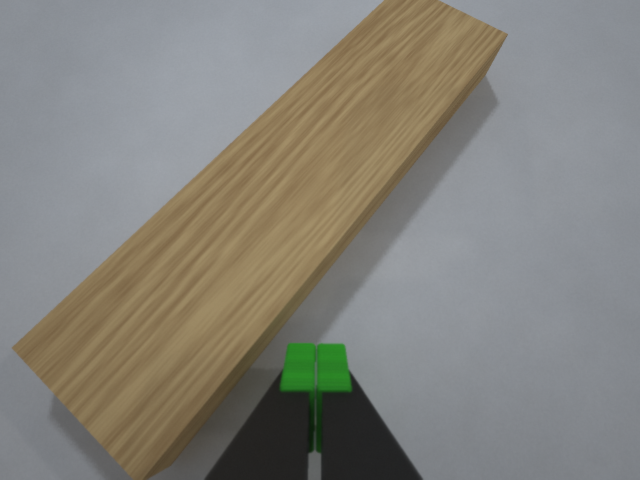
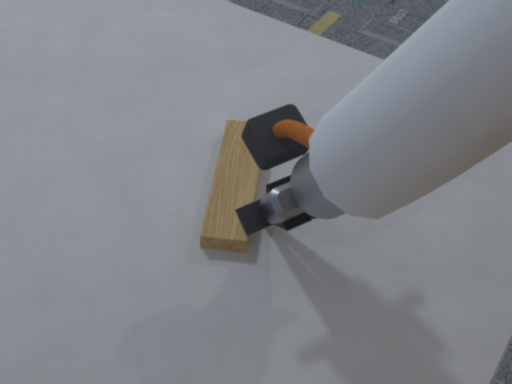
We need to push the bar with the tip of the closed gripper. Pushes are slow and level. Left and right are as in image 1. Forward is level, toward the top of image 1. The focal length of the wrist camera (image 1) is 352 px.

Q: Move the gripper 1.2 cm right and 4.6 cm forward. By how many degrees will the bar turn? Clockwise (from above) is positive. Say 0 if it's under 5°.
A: 0

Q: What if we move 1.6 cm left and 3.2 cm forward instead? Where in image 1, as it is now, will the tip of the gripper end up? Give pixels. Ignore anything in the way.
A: [260, 248]

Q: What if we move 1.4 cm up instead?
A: [316, 368]
